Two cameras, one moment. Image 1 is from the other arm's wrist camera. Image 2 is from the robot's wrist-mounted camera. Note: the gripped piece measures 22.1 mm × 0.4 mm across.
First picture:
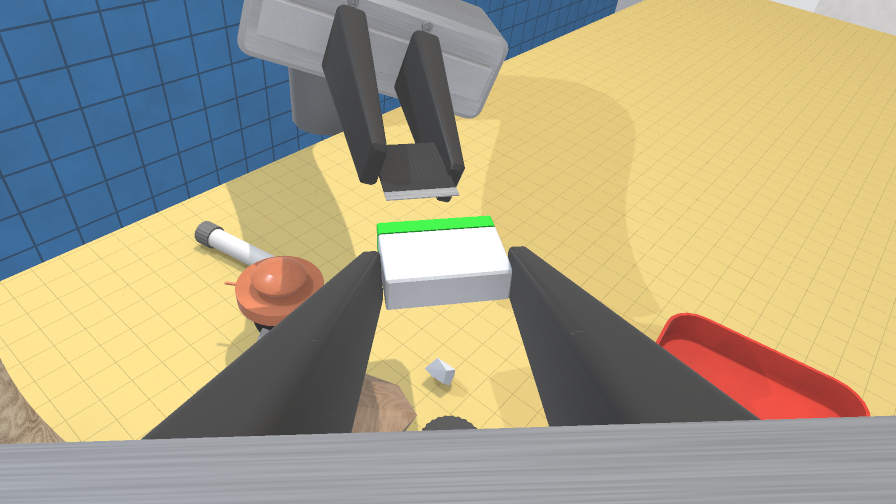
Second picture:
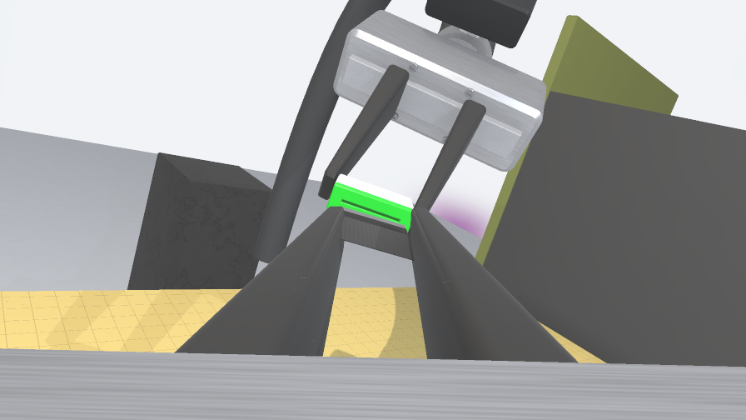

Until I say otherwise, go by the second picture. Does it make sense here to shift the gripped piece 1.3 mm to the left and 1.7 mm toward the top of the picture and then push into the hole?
Not yet. That move goes the wrong way. Tilt the gripped piece's back end 4° to the left, pivoting on its leading end. Shift the gripped piece 1.3 mm to the left and 1.7 mm toward the bottom of the picture. Then guide it straight in.
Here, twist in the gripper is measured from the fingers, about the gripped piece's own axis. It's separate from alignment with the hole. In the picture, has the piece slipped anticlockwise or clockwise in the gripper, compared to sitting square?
clockwise
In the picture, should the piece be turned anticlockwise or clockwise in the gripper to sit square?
anticlockwise
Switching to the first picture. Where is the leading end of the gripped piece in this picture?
(423,197)
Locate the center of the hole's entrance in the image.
(433,232)
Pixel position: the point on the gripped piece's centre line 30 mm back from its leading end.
(403,148)
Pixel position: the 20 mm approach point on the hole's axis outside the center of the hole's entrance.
(422,193)
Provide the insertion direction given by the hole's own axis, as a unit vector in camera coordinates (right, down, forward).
[0.18, 0.63, -0.76]
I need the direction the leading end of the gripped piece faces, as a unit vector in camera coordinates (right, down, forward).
[0.24, 0.62, -0.75]
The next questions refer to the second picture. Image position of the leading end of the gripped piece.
(373,216)
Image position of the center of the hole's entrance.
(370,210)
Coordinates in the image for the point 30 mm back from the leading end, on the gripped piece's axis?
(379,247)
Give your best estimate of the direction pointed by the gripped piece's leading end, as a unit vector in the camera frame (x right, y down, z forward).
[-0.04, -0.27, 0.96]
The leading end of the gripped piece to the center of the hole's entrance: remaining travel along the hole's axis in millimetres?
14.6 mm
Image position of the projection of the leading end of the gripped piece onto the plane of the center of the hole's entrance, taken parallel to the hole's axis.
(374,206)
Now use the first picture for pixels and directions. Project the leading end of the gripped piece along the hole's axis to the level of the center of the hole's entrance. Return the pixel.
(431,227)
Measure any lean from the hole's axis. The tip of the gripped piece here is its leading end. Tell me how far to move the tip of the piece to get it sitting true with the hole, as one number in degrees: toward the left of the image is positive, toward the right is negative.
4°
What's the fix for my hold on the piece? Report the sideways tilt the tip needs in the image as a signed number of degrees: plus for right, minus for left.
-4°
